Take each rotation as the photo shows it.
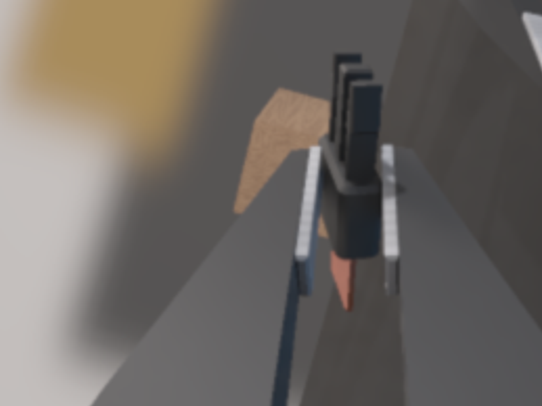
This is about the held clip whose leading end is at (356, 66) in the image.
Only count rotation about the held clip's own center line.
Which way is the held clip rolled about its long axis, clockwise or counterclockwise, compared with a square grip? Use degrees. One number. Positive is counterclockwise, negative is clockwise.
+14

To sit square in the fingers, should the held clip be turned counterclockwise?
No
